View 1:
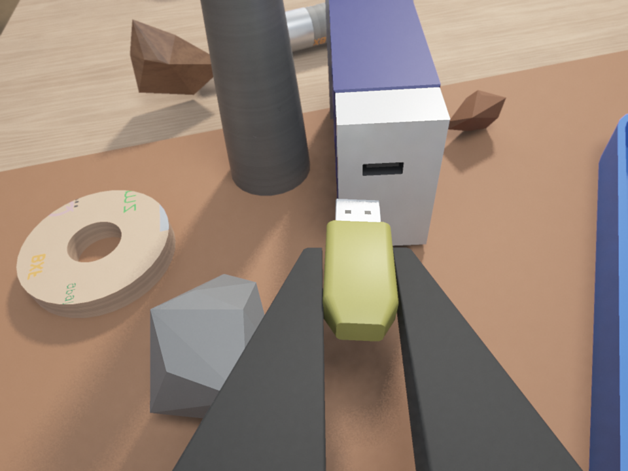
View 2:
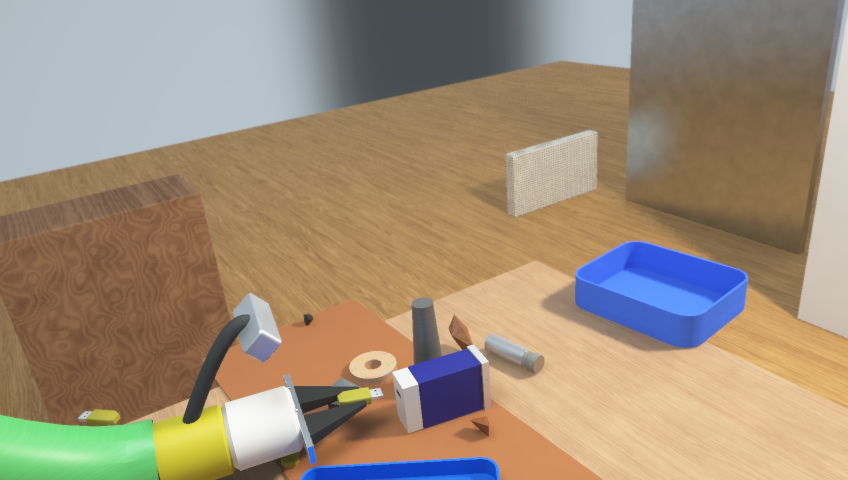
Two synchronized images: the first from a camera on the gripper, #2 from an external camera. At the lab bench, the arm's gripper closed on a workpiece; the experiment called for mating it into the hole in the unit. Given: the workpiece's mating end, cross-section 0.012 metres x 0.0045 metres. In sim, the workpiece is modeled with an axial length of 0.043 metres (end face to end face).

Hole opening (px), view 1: (382, 169)
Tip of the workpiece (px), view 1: (357, 205)
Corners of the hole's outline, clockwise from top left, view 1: (362, 163), (404, 161), (402, 174), (362, 176)
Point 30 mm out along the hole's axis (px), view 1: (394, 245)
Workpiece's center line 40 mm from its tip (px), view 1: (359, 320)
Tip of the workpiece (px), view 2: (381, 393)
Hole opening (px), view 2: (398, 393)
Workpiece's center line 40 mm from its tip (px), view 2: (341, 400)
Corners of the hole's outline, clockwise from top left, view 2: (396, 387), (400, 394), (400, 398), (396, 391)
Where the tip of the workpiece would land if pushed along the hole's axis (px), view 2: (395, 388)
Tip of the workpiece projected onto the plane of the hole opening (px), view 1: (354, 171)
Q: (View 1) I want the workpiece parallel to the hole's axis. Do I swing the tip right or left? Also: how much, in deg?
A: Left, 1.9 deg
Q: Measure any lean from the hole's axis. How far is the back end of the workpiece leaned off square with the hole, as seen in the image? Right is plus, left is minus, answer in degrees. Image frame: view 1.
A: -1.9°
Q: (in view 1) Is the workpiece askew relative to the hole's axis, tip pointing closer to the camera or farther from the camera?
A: Farther
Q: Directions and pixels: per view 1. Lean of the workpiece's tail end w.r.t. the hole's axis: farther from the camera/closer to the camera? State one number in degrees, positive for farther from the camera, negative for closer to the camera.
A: -6.8
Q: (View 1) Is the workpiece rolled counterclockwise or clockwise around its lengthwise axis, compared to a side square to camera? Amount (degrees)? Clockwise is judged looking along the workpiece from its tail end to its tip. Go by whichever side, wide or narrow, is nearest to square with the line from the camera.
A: Clockwise, 4.8 deg
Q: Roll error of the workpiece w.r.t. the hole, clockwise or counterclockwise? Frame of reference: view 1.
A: Clockwise
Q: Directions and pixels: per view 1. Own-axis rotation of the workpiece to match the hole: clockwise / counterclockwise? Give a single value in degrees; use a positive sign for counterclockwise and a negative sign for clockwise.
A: +3.6
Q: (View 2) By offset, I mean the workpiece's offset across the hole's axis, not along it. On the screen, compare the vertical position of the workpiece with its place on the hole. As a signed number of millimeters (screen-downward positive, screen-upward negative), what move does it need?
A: +4.9 mm
